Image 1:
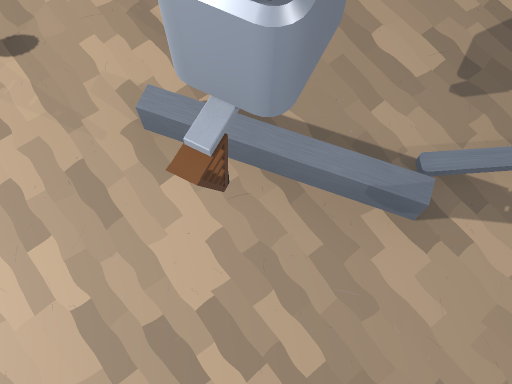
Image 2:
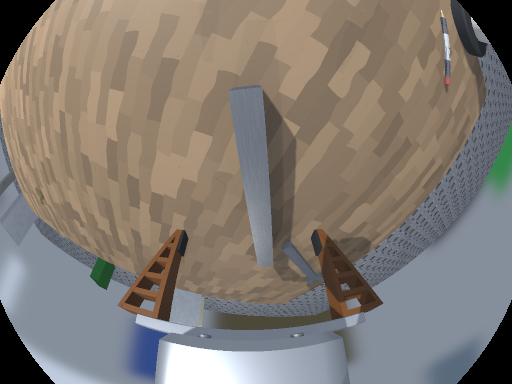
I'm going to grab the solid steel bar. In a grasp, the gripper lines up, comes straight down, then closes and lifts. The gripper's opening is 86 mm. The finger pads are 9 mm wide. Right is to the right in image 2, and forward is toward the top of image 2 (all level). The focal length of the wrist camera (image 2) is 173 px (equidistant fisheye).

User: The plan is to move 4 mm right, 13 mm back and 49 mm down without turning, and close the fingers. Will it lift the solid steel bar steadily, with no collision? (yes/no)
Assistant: yes

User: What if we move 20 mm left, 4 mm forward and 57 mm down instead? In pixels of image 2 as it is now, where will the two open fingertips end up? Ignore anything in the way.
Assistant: [182, 181] and [275, 181]
